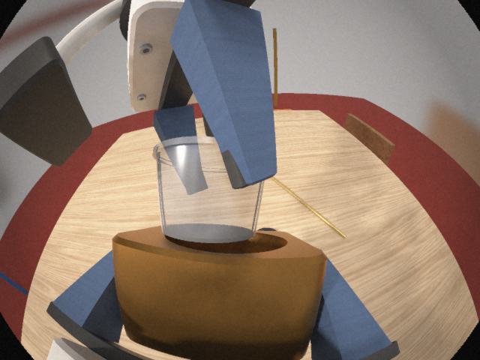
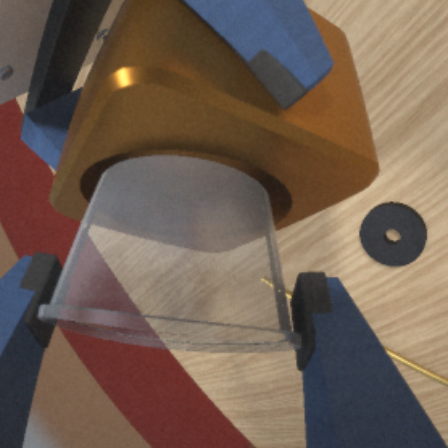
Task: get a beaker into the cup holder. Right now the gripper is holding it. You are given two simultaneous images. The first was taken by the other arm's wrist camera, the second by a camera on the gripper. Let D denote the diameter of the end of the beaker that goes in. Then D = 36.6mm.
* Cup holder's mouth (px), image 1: [226, 237]
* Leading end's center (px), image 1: [208, 231]
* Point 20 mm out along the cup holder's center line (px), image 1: [228, 189]
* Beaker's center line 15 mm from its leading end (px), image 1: [209, 194]
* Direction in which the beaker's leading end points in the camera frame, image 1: [-0.03, 0.99, -0.15]
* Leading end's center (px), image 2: [183, 202]
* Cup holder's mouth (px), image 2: [184, 206]
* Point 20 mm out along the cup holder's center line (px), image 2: [177, 289]
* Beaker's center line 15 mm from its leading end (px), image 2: [175, 269]
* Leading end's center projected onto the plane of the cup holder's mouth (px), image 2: [184, 192]
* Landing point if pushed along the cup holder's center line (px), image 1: [208, 237]
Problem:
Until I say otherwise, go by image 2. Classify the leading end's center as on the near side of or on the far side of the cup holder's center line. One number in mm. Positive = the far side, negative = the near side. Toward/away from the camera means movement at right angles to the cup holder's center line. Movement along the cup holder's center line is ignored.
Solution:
-7.6
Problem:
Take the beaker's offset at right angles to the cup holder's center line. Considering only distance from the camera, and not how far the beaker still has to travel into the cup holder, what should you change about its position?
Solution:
Move it farther from the camera
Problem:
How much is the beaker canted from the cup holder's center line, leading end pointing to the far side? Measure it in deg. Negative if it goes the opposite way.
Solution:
2
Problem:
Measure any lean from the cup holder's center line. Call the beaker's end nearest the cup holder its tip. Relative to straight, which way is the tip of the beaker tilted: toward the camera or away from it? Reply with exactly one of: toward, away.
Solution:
away
